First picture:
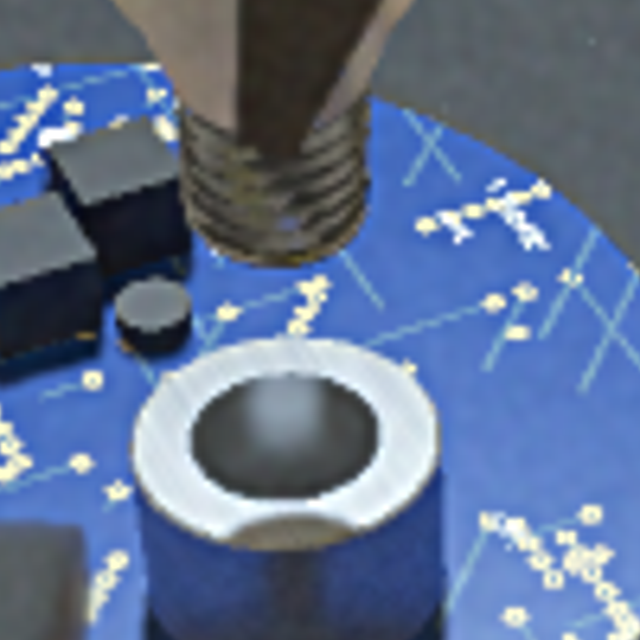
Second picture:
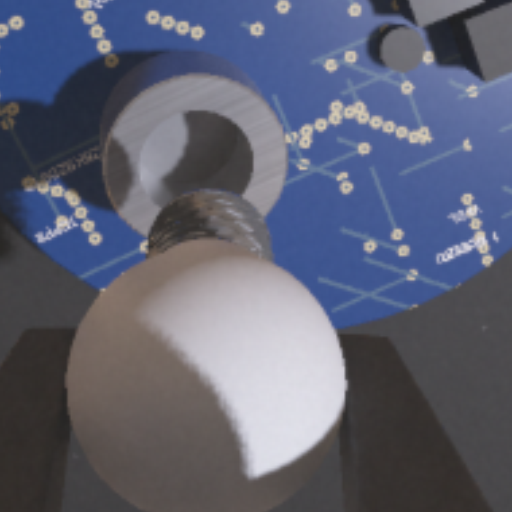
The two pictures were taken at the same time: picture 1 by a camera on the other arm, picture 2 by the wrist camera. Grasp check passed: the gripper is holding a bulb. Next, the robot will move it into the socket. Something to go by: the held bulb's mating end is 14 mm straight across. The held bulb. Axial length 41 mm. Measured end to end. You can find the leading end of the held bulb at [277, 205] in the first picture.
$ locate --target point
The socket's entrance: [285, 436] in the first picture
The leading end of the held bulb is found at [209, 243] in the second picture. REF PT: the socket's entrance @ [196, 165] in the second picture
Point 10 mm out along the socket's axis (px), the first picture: [277, 340]
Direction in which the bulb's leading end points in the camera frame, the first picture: [-0.05, 0.56, 0.82]
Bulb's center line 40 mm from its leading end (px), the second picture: [204, 459]
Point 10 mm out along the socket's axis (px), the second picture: [205, 191]
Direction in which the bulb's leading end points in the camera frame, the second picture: [0.00, -0.55, 0.84]
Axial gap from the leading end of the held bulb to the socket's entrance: 24.1 mm
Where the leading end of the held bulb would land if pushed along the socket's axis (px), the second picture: [186, 172]
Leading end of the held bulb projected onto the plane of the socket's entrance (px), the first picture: [297, 447]
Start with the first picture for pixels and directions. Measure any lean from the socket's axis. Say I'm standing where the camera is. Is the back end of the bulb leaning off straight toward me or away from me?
Toward
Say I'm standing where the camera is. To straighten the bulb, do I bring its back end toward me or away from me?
Away
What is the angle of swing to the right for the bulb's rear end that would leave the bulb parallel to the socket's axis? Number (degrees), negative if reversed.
-1
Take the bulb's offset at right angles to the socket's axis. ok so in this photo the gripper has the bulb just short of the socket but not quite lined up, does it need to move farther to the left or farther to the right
farther to the left
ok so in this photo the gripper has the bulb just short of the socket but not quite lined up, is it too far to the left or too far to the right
too far to the right
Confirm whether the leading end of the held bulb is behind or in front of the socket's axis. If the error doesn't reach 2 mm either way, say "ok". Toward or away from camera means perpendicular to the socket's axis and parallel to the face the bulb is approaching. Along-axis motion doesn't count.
ok
